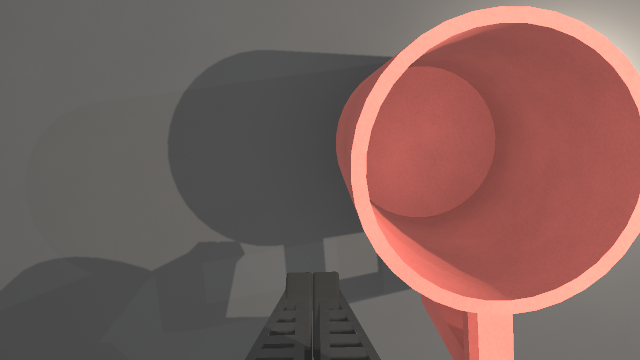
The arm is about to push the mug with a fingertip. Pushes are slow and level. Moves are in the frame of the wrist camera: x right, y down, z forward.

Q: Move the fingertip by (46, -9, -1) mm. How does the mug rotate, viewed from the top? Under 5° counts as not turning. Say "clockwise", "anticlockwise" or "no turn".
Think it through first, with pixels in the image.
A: The push goes from (312, 278) to (458, 251).
In the image, it goes mostly right.
The center of mass is at (444, 168). Projected to the push's height, it's at (457, 174).
The push's line passes below the center of mass.
Pushing right, below the center of mass, turns it counterclockwise.
Answer: anticlockwise
